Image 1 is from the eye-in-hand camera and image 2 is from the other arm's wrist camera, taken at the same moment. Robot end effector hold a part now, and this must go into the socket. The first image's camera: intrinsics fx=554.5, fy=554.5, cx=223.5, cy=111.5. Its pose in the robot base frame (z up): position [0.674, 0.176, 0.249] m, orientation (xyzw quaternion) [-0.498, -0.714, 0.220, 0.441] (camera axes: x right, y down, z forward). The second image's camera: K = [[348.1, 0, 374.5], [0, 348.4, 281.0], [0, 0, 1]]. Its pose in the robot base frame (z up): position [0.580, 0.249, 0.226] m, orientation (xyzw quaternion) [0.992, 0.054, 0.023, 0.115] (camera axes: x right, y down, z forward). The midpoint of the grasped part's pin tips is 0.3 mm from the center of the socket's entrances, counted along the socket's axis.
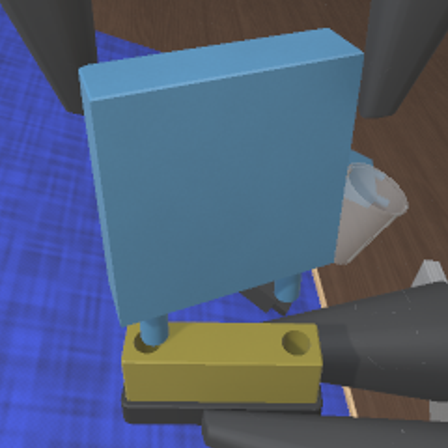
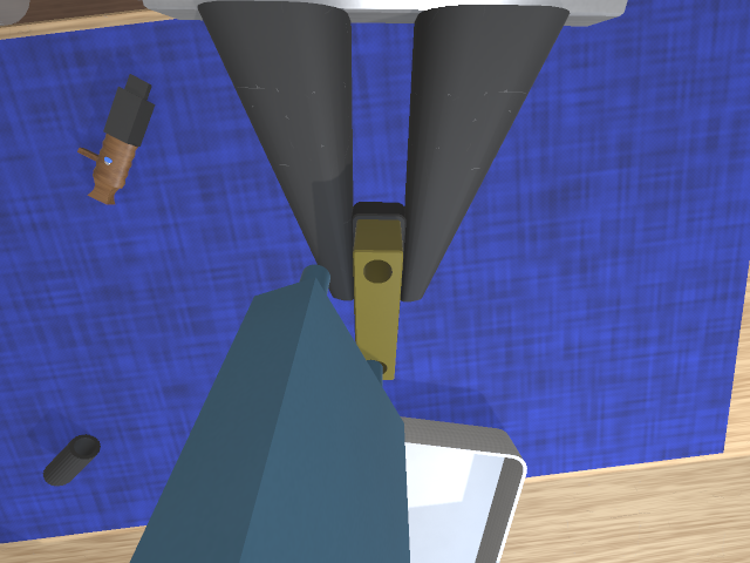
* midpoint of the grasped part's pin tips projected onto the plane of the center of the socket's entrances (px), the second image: (346, 324)
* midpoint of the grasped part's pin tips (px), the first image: (223, 313)
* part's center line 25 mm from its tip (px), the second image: (336, 406)
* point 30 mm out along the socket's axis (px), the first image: (222, 254)
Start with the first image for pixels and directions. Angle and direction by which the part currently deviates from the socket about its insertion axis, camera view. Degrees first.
22° counterclockwise
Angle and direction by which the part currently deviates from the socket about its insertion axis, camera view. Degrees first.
22° counterclockwise
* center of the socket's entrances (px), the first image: (222, 341)
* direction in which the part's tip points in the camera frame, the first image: [0.00, 0.86, 0.51]
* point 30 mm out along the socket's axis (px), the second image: (374, 428)
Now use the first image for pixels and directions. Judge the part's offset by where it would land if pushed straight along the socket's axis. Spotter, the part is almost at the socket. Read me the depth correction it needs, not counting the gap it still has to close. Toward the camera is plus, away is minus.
+8.1 mm
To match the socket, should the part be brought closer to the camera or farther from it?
Closer
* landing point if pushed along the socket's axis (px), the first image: (223, 314)
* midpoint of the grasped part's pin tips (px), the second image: (346, 325)
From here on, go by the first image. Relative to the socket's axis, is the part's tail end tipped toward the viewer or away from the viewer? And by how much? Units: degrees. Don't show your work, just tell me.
away, 1°
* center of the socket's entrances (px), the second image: (376, 325)
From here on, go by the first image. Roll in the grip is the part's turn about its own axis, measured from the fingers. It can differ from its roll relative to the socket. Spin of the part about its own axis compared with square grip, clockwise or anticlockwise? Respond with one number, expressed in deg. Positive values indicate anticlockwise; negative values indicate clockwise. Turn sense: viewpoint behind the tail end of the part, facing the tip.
22
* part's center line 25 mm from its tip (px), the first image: (223, 242)
